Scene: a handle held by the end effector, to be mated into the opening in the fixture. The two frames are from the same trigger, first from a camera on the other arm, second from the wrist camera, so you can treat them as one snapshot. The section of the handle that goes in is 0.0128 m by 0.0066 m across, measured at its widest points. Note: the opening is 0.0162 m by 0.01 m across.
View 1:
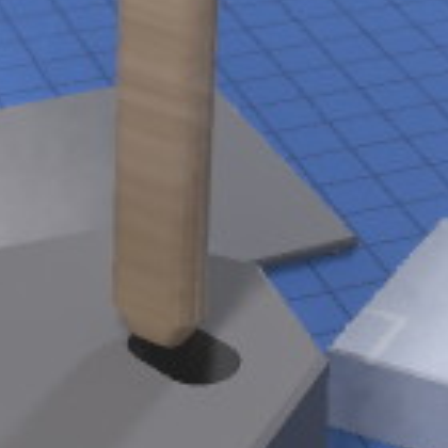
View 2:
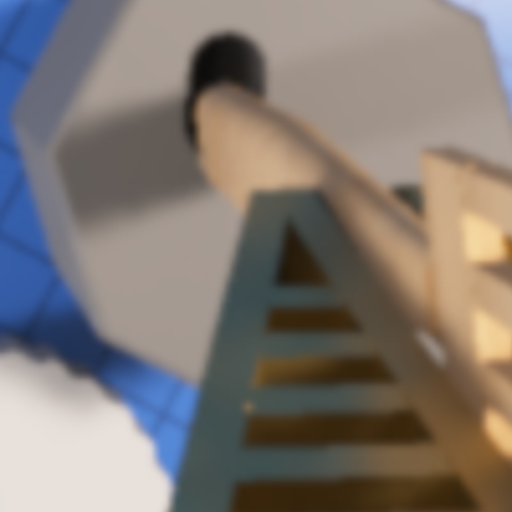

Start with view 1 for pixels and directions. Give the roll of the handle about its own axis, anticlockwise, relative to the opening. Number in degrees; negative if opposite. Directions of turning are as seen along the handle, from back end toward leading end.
+12.0
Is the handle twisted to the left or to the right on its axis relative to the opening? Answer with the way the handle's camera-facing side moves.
right
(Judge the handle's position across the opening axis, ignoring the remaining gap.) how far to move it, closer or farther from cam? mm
closer, 4 mm
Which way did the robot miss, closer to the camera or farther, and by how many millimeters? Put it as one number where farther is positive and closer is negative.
+4 mm
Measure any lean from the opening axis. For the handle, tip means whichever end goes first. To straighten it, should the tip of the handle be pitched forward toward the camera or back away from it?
The tip should be pitched back away from the camera.
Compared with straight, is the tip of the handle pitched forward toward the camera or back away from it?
The tip is pitched forward toward the camera.
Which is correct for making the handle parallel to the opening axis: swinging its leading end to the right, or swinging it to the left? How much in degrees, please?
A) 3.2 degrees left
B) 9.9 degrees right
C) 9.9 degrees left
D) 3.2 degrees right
D
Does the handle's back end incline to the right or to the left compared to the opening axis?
right
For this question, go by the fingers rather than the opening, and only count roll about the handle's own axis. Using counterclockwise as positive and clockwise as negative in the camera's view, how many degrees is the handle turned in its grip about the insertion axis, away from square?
+5.2°
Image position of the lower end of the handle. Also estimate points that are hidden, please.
(157, 333)
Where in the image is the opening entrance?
(183, 352)
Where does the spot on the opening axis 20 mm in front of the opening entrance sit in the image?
(180, 212)
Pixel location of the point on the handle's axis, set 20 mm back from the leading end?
(162, 191)
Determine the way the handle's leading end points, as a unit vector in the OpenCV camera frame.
[-0.07, 0.91, 0.41]
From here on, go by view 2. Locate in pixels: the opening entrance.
(225, 96)
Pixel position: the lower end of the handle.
(223, 134)
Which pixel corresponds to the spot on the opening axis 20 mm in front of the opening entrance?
(258, 108)
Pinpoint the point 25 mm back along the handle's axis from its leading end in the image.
(248, 153)
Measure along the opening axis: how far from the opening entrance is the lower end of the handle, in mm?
1 mm
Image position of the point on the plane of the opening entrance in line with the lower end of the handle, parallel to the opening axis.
(222, 134)
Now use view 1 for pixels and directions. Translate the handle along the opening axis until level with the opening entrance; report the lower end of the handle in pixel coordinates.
(157, 337)
